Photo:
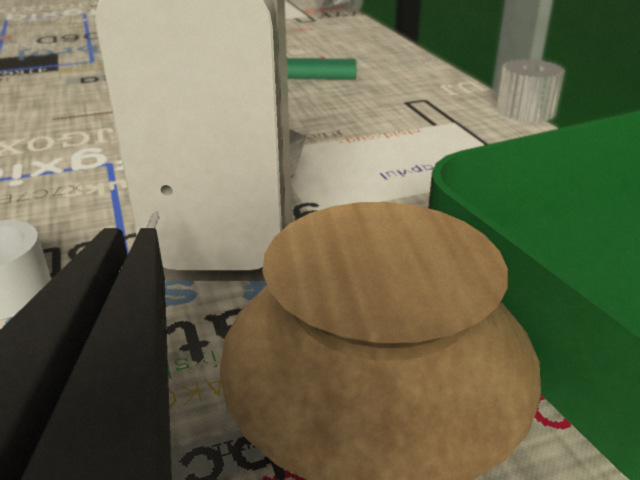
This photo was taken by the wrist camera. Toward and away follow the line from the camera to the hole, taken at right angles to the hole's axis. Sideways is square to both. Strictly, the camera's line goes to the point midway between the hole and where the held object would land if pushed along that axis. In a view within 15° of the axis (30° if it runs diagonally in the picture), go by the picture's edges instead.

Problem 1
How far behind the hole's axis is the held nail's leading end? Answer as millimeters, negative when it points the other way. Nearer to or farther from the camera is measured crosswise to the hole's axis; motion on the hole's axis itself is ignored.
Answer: 0.2
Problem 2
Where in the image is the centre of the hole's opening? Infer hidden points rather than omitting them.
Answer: (166, 190)
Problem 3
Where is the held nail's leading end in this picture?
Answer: (157, 210)
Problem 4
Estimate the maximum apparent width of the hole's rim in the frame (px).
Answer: 13
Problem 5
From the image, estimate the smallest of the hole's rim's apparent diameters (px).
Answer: 10
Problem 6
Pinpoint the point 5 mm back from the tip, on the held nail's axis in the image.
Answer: (153, 220)
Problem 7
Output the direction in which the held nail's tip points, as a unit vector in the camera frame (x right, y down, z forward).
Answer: [0.00, -0.55, 0.84]
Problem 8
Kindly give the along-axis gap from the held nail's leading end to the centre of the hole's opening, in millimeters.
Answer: 10.8
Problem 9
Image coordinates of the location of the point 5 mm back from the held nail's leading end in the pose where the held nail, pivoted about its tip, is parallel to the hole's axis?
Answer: (153, 220)
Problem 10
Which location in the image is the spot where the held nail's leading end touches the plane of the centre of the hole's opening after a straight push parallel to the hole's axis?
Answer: (166, 191)
